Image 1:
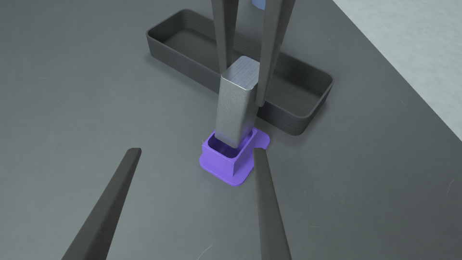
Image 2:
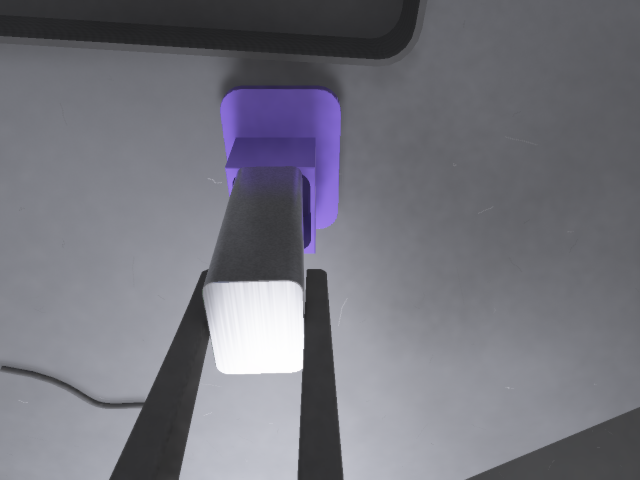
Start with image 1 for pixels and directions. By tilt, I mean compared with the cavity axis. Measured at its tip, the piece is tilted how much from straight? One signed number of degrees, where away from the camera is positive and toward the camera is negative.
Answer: -3°
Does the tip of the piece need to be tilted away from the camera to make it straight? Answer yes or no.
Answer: yes
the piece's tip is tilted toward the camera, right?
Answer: yes
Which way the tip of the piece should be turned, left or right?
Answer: It should be turned to the right.
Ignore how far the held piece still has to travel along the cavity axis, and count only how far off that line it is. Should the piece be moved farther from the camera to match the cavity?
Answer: No
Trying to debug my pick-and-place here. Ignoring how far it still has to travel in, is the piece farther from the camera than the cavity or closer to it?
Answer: Farther
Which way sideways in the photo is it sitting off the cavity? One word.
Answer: right
